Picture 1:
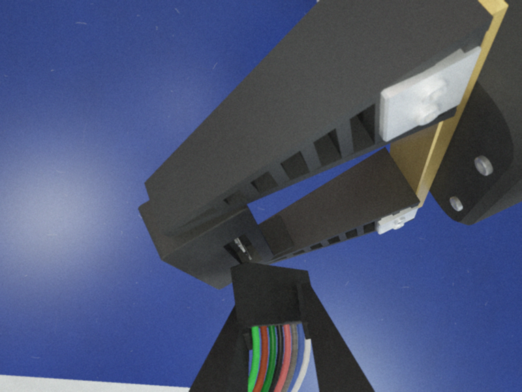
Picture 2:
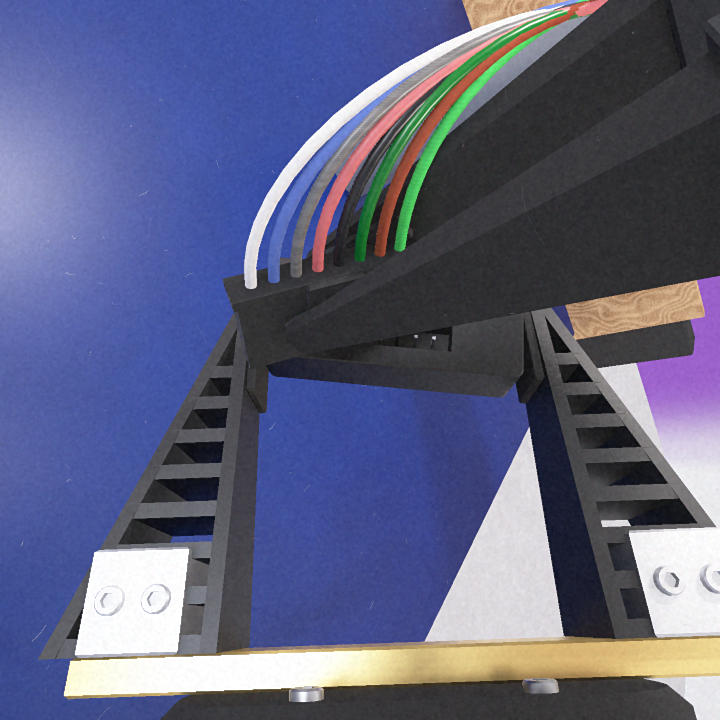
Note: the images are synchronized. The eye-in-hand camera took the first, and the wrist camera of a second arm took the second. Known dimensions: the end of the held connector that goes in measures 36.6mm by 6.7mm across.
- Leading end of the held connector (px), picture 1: (272, 268)
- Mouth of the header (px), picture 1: (245, 253)
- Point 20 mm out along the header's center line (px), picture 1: (275, 308)
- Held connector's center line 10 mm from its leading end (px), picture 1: (277, 298)
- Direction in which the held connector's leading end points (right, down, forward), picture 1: [-0.16, -0.90, 0.40]
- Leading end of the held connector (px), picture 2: (330, 335)
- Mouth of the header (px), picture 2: (370, 329)
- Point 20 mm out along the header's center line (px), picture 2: (368, 287)
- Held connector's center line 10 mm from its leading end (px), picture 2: (329, 300)
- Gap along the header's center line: 7 mm
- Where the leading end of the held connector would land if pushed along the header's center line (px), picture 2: (333, 347)
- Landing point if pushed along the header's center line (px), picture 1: (262, 251)
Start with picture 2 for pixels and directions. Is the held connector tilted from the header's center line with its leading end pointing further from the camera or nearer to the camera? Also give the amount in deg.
19° nearer
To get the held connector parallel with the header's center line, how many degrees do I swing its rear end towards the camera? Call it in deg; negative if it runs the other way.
19
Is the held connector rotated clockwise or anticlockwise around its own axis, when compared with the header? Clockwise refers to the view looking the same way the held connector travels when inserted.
Anticlockwise
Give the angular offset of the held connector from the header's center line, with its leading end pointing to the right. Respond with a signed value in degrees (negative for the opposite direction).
-6
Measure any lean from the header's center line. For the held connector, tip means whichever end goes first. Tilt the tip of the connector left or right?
Right
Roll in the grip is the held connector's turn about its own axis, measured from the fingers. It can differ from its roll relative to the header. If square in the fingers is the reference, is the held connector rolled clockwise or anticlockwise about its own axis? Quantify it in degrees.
29° anticlockwise
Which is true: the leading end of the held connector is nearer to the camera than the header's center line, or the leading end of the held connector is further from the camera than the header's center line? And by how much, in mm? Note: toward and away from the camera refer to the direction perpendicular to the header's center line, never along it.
3 mm nearer
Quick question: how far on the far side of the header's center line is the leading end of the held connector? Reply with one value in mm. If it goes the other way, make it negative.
-3
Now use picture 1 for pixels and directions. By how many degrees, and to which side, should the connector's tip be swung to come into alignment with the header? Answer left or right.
20 degrees, left
